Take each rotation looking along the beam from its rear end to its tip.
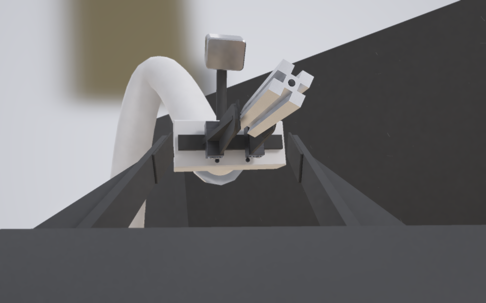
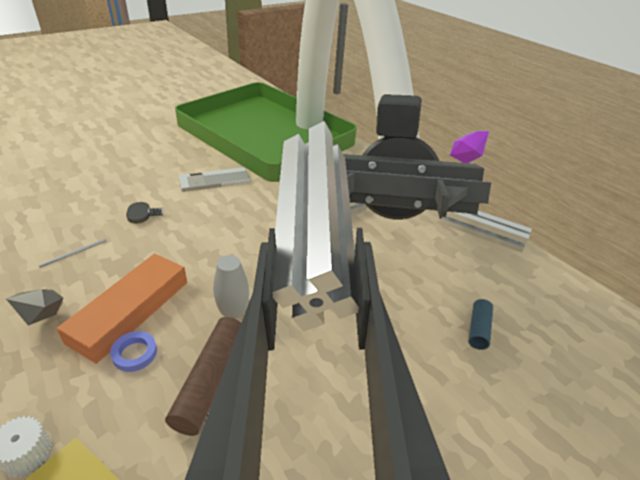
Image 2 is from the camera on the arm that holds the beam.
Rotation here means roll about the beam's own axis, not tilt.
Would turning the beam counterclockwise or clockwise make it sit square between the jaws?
clockwise
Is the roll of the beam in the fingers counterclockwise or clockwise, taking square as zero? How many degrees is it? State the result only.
28.3 degrees counterclockwise
